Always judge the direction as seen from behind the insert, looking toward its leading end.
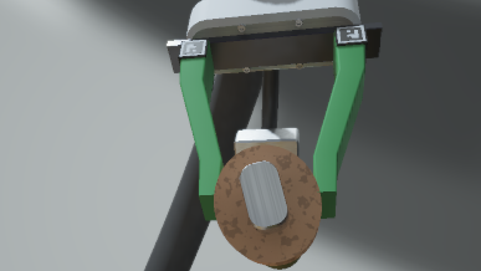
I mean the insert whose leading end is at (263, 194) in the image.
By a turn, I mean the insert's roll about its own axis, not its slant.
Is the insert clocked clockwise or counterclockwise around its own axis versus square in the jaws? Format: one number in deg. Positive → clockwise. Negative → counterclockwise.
13
